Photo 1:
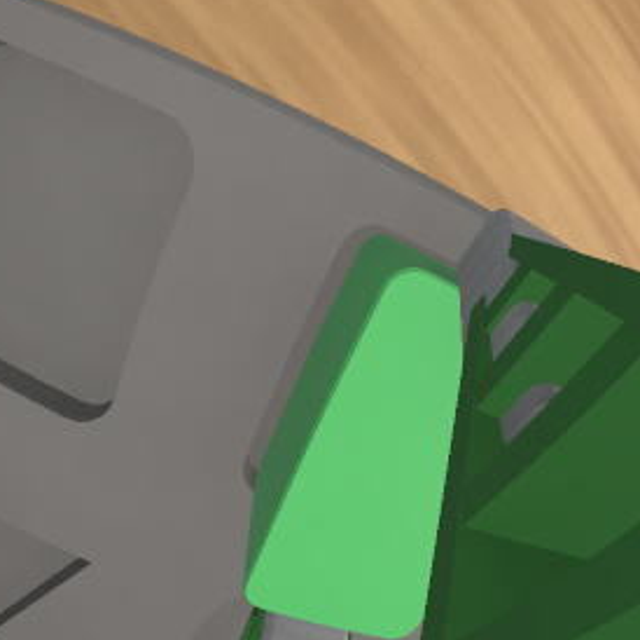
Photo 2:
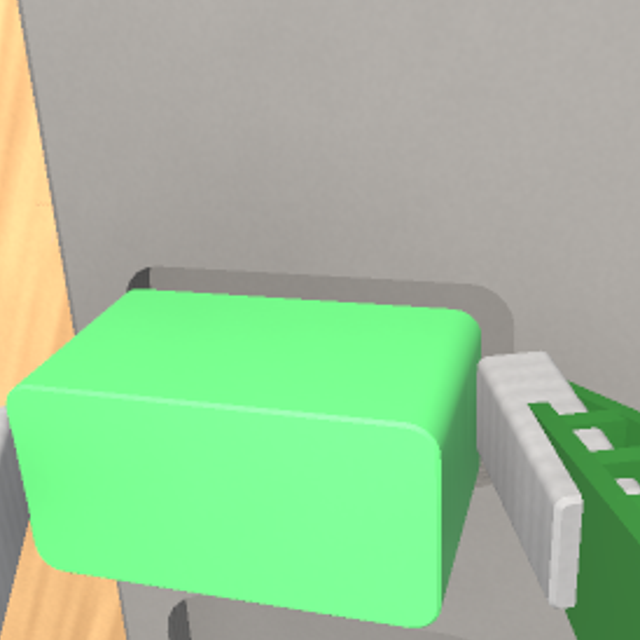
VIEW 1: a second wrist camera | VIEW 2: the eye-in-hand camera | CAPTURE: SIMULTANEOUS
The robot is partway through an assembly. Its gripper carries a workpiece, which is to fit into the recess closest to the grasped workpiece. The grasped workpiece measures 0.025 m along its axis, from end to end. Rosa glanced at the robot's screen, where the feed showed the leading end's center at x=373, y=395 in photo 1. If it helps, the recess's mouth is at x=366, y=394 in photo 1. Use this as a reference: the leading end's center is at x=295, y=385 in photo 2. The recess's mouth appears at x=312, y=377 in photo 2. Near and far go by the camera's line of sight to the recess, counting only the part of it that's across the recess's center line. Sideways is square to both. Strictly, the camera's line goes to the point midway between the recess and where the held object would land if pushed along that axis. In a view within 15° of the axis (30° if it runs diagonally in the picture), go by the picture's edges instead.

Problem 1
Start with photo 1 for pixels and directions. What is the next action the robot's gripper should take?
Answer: It's lined up and straight, so guide it straight in.
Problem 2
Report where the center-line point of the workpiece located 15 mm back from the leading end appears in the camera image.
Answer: x=386, y=446
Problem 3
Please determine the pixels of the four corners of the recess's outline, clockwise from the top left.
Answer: x=357, y=213, x=512, y=292, x=378, y=534, x=234, y=486
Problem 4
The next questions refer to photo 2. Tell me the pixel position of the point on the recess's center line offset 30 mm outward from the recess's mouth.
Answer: x=219, y=521
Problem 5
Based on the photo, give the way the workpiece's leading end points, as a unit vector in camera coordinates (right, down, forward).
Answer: [0.30, -0.41, 0.86]
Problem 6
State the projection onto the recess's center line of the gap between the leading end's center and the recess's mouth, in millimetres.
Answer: 2.8
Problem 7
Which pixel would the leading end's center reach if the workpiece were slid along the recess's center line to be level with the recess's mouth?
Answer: x=302, y=374
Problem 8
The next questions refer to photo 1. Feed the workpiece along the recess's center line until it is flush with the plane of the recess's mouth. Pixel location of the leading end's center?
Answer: x=371, y=388
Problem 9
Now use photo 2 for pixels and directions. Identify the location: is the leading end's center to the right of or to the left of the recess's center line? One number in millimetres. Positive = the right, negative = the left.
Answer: -1.1
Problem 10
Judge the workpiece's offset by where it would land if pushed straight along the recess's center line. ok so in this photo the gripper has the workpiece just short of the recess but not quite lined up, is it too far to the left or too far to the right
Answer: too far to the left
